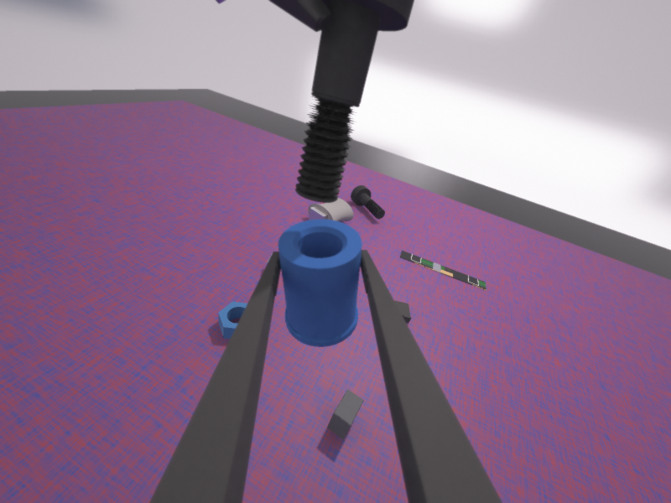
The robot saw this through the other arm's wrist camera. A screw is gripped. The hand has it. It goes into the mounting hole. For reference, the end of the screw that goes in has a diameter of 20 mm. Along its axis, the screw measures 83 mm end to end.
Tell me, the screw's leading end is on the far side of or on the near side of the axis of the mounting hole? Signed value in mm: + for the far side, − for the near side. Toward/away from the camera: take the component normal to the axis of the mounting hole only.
11.9
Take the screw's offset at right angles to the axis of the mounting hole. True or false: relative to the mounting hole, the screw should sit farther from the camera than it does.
False
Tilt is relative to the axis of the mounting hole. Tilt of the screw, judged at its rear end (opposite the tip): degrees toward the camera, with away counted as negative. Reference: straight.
-9.3°
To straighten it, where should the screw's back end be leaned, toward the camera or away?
It should be leaned toward the camera.
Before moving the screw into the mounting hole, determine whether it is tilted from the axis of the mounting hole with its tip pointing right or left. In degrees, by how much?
12.5° left
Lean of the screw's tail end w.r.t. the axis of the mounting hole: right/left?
right
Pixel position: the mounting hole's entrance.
(320, 241)
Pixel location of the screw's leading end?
(316, 195)
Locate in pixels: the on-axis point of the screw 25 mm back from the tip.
(328, 136)
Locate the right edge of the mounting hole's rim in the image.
(342, 240)
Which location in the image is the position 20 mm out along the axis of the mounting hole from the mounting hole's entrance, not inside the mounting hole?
(319, 201)
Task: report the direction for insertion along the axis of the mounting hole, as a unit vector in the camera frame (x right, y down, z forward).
[-0.02, 0.79, 0.61]
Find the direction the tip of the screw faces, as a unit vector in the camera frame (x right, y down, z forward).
[-0.22, 0.86, 0.46]
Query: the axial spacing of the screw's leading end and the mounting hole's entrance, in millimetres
16.7
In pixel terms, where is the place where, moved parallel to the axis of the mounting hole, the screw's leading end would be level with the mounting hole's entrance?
(317, 226)
